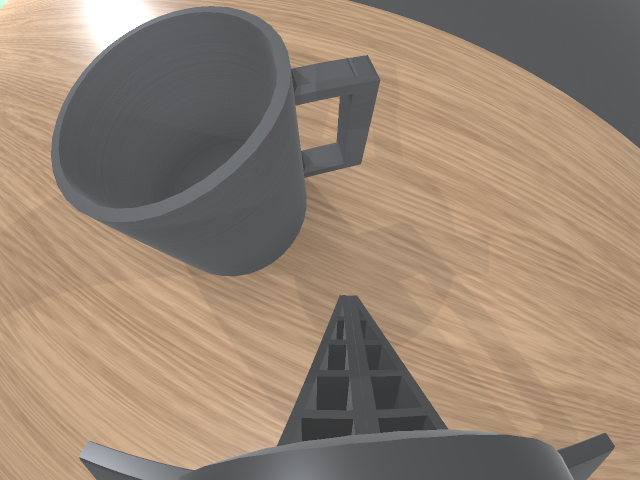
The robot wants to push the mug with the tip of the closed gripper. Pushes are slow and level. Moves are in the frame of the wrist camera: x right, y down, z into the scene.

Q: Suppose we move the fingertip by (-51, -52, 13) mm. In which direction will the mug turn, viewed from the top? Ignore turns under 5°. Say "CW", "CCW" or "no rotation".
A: no rotation

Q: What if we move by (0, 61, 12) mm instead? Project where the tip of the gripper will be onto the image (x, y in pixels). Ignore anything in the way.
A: (343, 419)
